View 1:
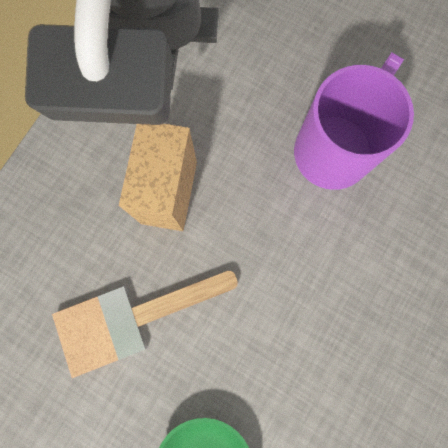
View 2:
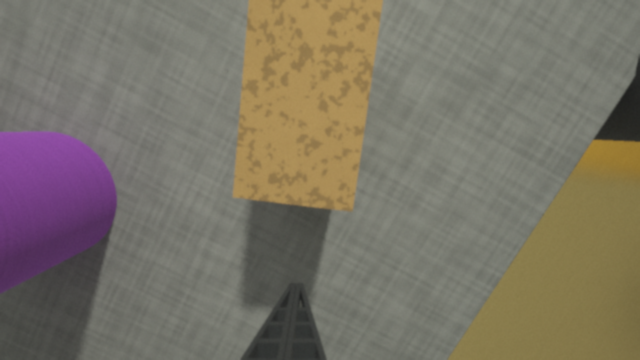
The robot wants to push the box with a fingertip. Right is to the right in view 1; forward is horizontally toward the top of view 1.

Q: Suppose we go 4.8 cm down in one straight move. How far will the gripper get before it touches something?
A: All the way
